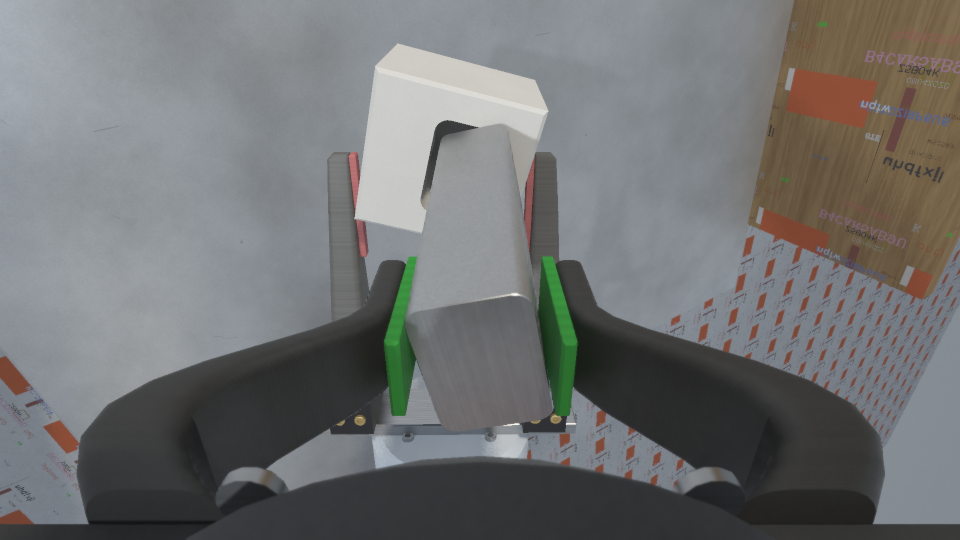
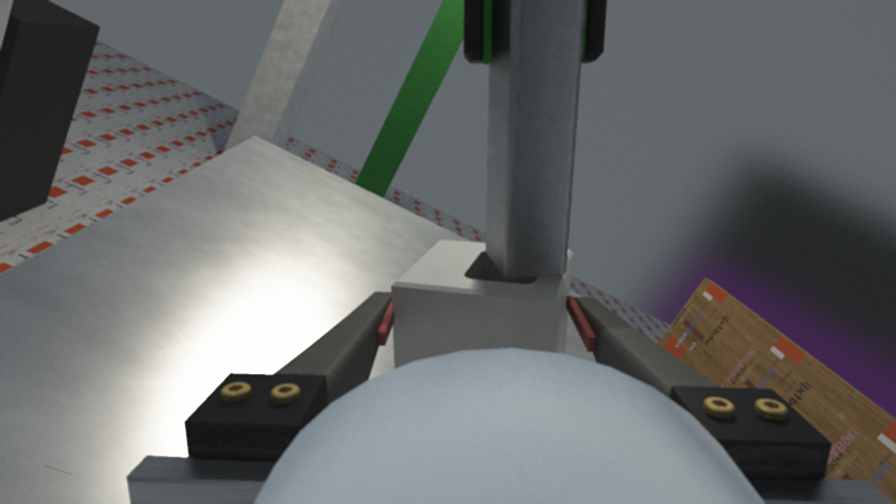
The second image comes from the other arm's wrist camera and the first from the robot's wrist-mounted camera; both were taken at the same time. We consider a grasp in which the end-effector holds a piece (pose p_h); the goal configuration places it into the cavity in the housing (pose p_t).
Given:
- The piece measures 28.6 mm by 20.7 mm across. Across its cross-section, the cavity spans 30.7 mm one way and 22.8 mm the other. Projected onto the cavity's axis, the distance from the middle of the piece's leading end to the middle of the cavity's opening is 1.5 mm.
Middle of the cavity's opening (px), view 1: (463, 174)
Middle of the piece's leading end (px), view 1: (481, 174)
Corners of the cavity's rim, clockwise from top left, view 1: (437, 116), (512, 135), (486, 225), (418, 209)
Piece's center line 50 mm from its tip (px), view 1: (482, 259)
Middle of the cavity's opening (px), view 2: (506, 265)
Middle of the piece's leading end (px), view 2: (523, 260)
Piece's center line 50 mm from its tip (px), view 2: (530, 104)
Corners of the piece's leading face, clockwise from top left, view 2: (483, 249), (539, 245), (569, 274), (504, 278)
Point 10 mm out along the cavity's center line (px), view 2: (507, 236)
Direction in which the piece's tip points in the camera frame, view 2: [0.00, 0.94, 0.34]
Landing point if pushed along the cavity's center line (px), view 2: (523, 265)
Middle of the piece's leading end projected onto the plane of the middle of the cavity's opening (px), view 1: (481, 172)
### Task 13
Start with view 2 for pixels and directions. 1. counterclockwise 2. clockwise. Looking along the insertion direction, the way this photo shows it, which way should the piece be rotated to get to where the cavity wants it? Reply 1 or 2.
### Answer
2
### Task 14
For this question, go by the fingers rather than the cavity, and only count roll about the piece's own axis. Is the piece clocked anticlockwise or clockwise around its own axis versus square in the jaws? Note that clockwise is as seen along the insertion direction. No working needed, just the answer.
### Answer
Anticlockwise
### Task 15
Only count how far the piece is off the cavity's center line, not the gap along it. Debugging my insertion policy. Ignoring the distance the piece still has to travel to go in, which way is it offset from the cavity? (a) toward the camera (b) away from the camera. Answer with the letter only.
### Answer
b
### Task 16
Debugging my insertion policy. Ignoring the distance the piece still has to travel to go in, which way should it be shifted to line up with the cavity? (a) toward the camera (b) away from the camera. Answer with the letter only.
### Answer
a
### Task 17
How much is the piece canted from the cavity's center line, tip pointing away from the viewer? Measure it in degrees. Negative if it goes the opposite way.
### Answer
1
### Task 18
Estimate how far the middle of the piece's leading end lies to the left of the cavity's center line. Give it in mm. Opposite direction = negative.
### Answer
-5.7
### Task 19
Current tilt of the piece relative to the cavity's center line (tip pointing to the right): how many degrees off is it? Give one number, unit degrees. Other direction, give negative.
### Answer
0
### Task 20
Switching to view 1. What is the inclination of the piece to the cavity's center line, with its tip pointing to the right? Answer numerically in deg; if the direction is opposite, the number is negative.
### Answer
0
